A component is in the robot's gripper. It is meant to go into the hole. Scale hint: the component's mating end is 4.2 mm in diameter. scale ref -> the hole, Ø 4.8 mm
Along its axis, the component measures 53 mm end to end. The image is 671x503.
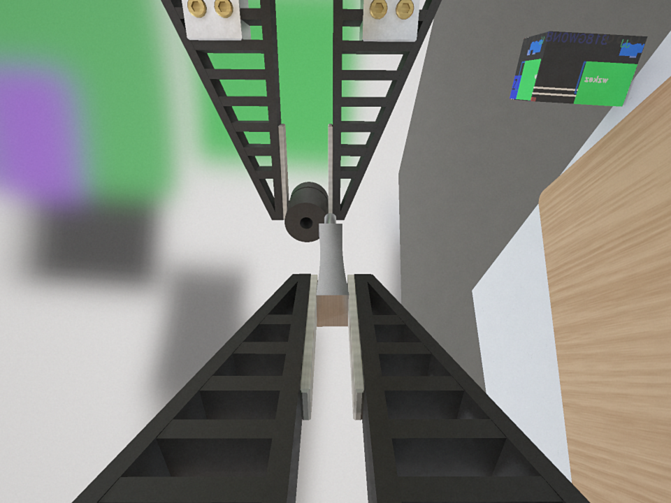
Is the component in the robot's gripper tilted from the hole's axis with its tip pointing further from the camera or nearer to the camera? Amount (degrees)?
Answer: 0.0°
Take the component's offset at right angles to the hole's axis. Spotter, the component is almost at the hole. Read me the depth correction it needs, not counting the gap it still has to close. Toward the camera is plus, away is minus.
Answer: -3.0 mm
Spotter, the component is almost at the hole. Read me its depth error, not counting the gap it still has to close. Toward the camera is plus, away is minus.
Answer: +3.0 mm
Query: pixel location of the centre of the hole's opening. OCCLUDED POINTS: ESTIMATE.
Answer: (306, 223)
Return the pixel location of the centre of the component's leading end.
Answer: (330, 218)
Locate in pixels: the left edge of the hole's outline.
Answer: (299, 222)
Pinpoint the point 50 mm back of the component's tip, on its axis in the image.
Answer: (332, 304)
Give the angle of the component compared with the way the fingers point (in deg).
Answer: 0.9°
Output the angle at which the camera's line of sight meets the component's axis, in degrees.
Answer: 24.4°
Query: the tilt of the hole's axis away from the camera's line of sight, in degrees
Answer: 25.5°
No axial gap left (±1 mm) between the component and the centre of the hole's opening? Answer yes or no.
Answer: yes
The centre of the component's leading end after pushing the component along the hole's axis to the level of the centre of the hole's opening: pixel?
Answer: (330, 217)
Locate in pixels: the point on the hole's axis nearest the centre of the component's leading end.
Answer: (306, 223)
